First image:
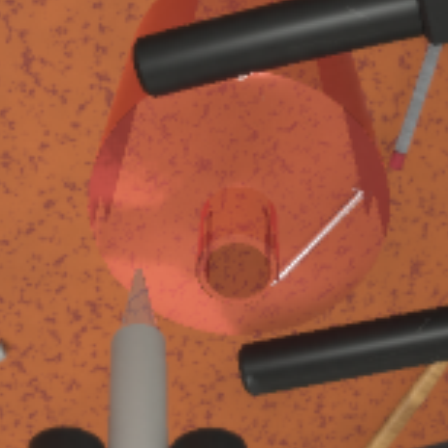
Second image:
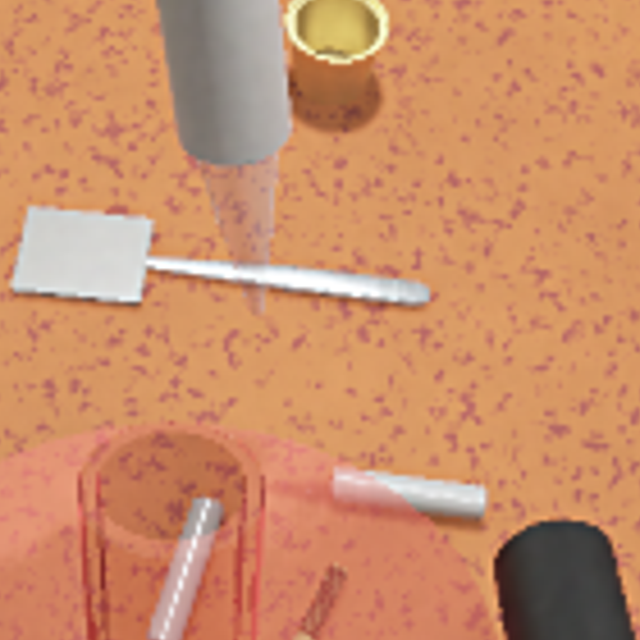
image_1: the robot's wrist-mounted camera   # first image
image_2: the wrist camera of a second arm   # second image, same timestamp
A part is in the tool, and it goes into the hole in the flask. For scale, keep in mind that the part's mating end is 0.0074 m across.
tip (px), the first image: (139, 271)
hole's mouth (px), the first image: (237, 271)
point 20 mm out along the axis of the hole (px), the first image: (236, 330)
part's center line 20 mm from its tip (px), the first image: (138, 341)
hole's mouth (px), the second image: (171, 484)
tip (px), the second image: (256, 310)
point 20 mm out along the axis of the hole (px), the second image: (171, 307)
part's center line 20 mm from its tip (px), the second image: (235, 138)
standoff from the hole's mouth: 5.2 mm
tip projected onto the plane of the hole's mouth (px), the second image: (254, 351)
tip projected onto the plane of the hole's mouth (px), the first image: (141, 257)
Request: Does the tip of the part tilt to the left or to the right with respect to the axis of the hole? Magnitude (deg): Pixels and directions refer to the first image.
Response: 6° left
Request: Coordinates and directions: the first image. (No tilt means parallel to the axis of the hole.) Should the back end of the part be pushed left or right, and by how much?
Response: Left, 6°
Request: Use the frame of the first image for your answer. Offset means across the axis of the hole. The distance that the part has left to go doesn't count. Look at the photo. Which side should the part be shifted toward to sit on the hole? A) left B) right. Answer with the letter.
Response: B
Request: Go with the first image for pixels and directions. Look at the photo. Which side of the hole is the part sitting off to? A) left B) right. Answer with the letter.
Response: A
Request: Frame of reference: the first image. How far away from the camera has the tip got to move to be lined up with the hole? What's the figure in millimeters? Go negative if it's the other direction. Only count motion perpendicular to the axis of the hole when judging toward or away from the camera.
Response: 1.0
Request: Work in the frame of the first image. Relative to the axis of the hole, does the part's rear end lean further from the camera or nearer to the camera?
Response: further
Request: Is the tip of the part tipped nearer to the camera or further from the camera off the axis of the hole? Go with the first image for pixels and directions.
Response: nearer
